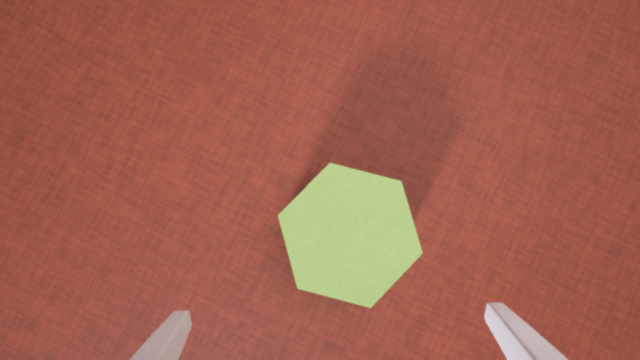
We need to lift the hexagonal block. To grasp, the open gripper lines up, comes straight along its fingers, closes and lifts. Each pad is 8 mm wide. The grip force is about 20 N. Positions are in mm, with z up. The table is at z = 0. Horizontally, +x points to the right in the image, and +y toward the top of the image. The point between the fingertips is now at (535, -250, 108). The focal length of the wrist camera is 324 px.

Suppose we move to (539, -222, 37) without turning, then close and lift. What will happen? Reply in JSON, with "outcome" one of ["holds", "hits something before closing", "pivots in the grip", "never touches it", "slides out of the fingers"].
{"outcome": "holds"}
